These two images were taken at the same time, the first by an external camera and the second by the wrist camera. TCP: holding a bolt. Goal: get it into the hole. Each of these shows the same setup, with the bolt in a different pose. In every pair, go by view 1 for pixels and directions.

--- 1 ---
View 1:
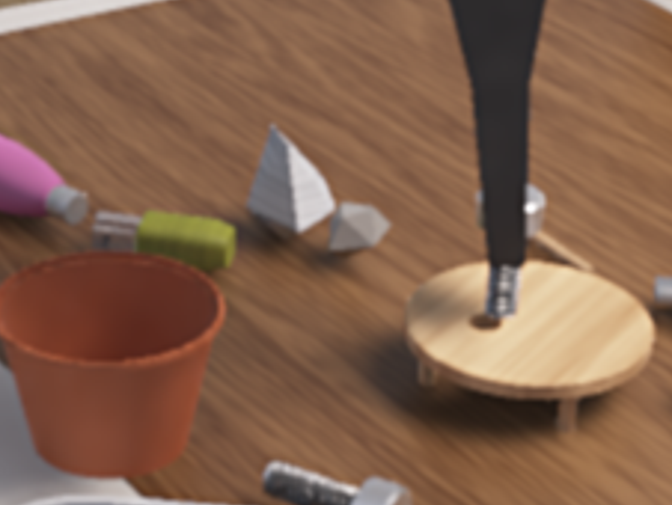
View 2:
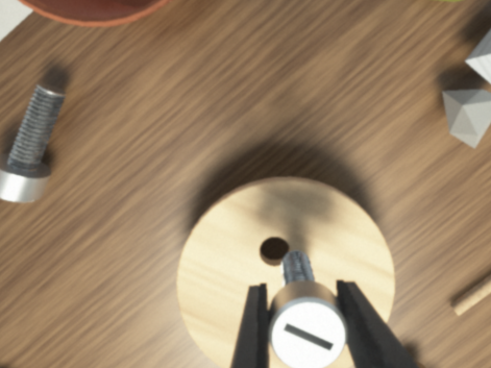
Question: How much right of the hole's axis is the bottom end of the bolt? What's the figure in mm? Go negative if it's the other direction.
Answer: +4.2
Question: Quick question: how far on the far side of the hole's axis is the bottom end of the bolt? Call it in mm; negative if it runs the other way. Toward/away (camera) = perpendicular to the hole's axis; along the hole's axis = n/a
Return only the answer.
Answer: +7.0
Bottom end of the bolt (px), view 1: (500, 311)
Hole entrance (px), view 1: (485, 322)
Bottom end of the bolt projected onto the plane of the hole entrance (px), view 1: (500, 312)
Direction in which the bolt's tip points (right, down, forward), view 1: [-0.04, 0.84, 0.54]

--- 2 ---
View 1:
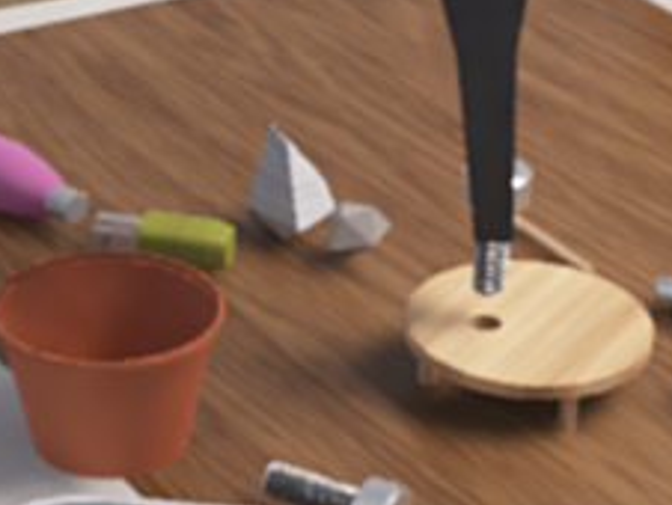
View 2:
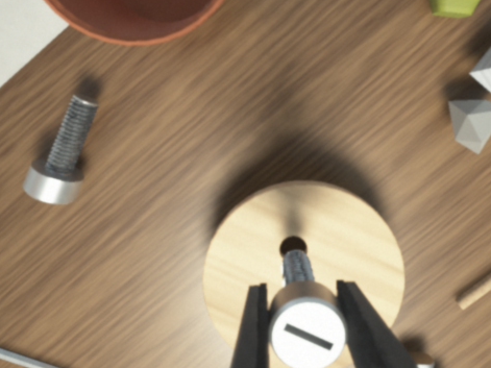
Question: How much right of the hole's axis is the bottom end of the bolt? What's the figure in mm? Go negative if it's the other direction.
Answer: 0.0
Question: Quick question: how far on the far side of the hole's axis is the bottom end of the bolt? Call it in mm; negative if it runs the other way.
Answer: 0.0
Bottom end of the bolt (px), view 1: (488, 289)
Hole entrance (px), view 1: (485, 322)
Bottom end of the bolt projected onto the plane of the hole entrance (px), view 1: (485, 322)
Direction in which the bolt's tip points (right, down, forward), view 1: [-0.04, 0.84, 0.54]

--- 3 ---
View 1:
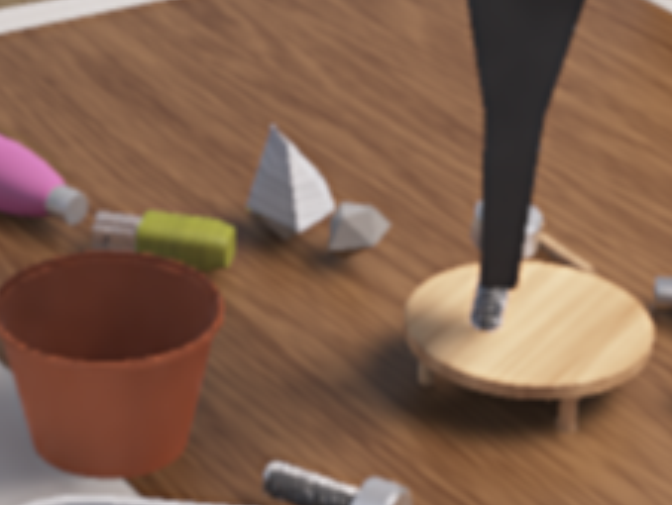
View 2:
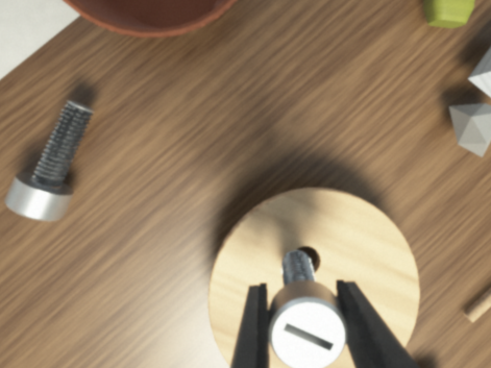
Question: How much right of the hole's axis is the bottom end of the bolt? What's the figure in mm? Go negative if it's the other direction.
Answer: -0.1
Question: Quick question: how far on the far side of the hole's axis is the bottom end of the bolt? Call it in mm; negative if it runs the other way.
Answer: -3.7
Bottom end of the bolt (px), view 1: (485, 322)
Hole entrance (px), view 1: (485, 322)
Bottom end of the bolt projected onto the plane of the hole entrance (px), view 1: (484, 329)
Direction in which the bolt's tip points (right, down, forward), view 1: [-0.14, 0.77, 0.63]
